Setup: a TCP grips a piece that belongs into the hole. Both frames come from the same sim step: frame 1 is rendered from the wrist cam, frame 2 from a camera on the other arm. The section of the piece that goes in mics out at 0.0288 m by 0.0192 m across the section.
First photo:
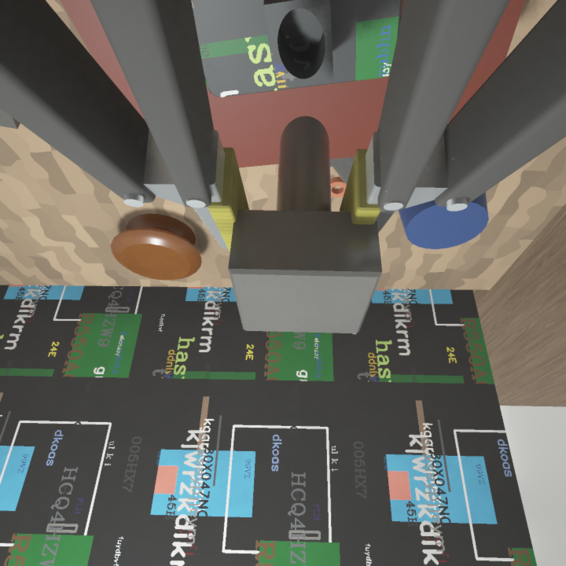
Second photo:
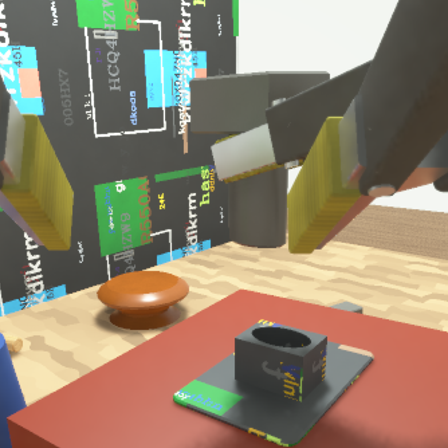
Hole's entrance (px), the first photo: [301, 46]
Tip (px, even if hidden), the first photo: [304, 145]
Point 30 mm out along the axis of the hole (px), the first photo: [301, 92]
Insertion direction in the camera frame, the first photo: [0.02, -0.87, 0.49]
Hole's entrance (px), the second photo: [280, 336]
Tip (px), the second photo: [256, 242]
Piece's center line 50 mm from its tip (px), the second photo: [258, 126]
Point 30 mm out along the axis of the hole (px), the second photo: [282, 275]
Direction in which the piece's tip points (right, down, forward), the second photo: [0.05, 0.94, 0.34]
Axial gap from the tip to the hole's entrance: 43.8 mm
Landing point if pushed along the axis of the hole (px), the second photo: [256, 330]
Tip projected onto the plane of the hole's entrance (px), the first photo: [304, 76]
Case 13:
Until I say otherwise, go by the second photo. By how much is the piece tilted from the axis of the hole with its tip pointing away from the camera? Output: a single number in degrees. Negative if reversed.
-0.4
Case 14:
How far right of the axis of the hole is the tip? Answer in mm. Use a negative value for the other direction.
-11.5
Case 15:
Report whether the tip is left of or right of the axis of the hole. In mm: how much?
Left, 11.5 mm
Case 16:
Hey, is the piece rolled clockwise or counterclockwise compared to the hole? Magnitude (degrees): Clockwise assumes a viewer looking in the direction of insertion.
Clockwise, 8.0°
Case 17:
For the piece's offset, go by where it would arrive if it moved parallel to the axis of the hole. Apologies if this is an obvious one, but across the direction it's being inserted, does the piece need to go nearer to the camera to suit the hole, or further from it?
nearer
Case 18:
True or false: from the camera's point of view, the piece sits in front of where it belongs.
False
